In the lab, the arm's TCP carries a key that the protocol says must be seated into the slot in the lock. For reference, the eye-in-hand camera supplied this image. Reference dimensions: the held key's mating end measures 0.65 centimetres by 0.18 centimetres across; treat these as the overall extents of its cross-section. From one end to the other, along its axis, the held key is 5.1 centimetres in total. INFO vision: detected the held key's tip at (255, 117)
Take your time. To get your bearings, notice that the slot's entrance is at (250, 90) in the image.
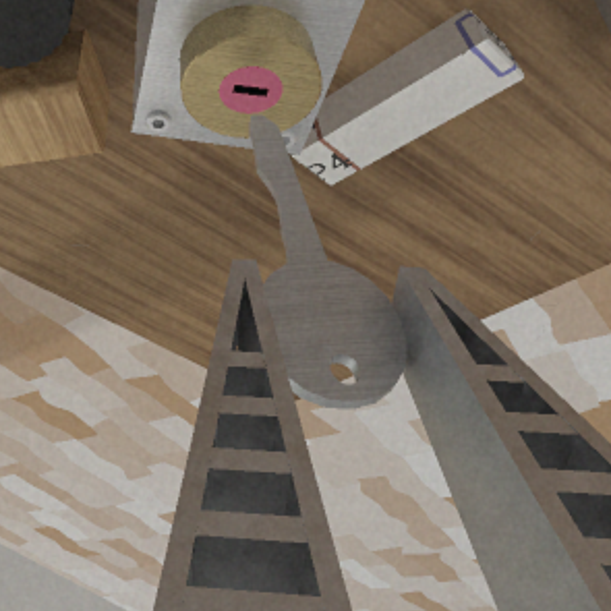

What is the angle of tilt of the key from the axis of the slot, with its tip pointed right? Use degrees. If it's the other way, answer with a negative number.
-8
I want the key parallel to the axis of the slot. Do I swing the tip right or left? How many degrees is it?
8° right
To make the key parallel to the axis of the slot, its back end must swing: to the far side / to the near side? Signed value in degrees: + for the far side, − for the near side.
-7
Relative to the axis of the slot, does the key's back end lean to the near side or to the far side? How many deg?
7° to the far side
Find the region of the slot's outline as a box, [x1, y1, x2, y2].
[232, 84, 269, 96]
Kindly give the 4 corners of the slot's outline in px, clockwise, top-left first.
(234, 84), (269, 88), (266, 96), (232, 92)
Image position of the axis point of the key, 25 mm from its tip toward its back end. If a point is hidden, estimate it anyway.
(295, 233)
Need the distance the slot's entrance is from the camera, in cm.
14.1 cm
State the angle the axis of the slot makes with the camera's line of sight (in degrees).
42
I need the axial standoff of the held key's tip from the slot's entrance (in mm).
9
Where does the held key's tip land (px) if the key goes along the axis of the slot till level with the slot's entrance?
(250, 86)
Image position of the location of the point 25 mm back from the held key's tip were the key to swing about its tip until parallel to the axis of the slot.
(272, 225)
